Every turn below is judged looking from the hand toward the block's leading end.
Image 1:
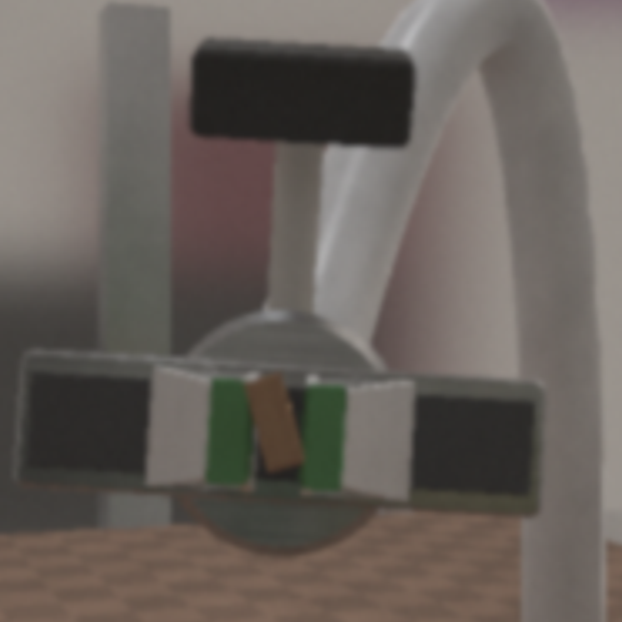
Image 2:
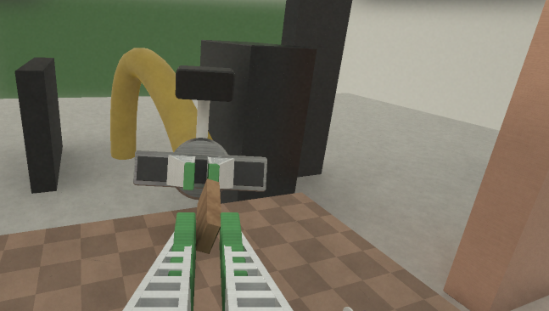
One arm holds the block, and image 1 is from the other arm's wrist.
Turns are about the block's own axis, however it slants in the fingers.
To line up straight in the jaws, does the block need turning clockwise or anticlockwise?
anticlockwise

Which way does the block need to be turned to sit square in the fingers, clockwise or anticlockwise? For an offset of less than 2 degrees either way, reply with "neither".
anticlockwise
